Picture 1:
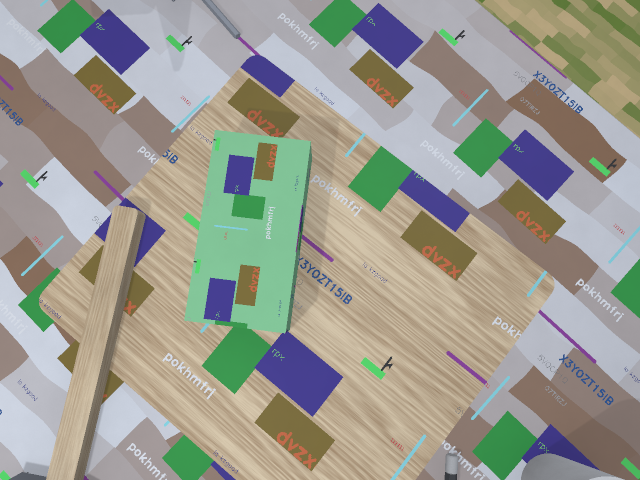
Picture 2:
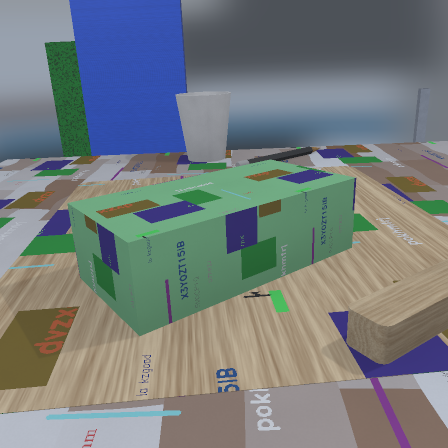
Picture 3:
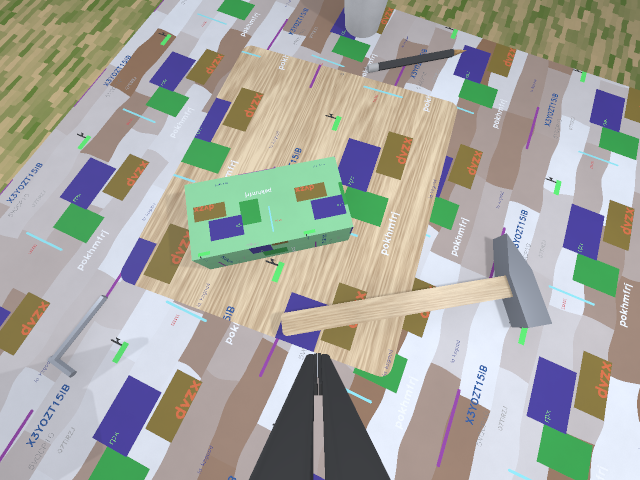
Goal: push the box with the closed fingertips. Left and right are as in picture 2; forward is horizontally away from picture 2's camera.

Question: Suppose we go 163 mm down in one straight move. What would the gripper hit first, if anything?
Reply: Nothing
